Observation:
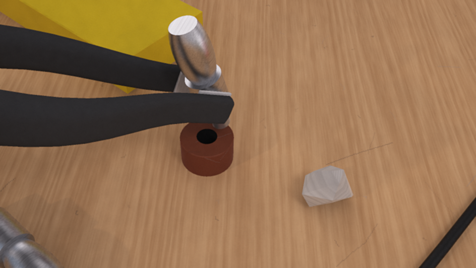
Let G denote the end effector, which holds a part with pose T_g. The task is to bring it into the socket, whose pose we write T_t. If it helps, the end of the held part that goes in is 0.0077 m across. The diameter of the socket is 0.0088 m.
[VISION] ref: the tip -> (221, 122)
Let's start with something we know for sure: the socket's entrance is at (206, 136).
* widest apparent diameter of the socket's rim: 21 px
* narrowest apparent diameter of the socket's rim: 15 px
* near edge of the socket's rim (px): (206, 144)
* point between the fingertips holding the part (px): (216, 95)
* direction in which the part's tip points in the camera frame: [0.23, 0.63, 0.74]
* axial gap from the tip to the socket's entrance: 3 mm
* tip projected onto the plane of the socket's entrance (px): (221, 127)

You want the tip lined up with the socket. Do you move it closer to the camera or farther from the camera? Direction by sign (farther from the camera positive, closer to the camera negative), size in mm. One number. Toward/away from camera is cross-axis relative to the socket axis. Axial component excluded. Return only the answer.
-5

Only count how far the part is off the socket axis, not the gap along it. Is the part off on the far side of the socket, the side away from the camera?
Yes

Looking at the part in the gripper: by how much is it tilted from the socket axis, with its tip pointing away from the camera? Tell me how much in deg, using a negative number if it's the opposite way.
1

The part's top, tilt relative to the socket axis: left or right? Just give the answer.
left

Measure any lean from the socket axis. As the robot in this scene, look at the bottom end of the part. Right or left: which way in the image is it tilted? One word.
right
